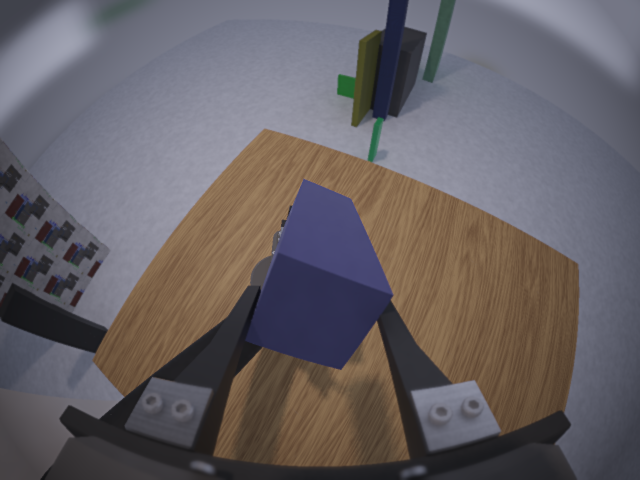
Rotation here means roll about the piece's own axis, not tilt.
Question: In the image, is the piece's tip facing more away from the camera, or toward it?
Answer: Away
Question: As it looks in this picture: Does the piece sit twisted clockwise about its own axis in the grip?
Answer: Yes
